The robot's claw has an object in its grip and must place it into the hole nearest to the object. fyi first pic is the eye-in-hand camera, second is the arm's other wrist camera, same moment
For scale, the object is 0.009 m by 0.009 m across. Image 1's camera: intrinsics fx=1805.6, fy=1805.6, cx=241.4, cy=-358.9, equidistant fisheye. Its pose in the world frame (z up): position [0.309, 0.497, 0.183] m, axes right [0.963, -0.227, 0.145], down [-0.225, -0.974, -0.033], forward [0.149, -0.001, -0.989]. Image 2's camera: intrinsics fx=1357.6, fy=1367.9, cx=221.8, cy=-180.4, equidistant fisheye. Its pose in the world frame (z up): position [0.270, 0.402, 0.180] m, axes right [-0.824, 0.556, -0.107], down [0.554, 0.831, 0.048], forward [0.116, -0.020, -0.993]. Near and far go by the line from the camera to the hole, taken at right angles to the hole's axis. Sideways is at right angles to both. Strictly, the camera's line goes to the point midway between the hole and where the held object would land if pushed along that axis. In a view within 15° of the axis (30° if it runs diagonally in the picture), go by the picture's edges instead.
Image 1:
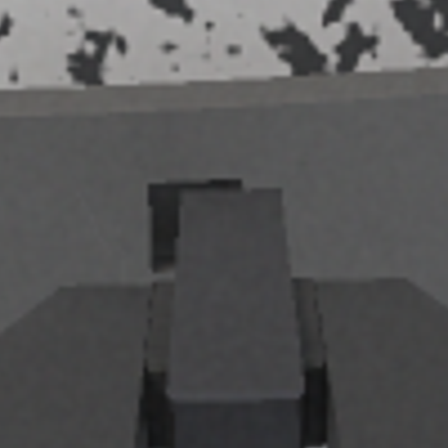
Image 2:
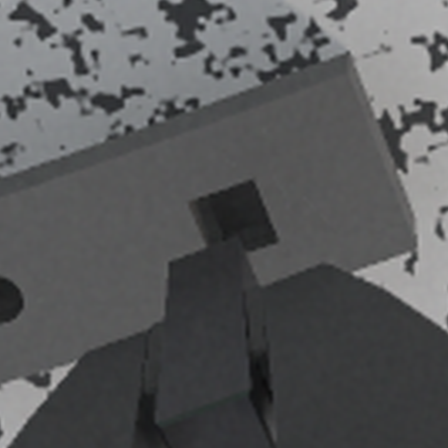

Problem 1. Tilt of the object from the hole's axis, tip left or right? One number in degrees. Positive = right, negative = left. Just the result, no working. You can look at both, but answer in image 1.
+7.4
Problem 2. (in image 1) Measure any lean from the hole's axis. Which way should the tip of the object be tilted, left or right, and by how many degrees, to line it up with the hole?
Left, 7.4 degrees
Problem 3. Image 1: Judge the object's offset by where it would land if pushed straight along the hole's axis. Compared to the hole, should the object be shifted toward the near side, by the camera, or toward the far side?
Toward the far side, 2 mm.
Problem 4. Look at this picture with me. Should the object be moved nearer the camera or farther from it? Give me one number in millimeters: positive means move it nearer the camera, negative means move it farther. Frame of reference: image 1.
-2 mm
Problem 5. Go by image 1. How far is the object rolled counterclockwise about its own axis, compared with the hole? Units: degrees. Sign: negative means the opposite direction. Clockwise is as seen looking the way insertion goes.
0.0
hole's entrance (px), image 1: (196, 225)
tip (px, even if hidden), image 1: (232, 235)
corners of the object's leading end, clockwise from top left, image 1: (186, 193), (276, 191), (278, 275), (189, 277)
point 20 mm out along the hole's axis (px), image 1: (224, 289)
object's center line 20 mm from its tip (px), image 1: (234, 310)
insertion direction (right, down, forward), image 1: [-0.14, 0.03, 0.99]
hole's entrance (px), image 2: (233, 222)
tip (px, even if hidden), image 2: (217, 280)
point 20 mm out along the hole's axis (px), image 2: (216, 279)
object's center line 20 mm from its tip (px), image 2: (219, 338)
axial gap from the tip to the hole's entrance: 12 mm
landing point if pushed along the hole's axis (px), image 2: (228, 244)
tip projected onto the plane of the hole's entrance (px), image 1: (214, 199)
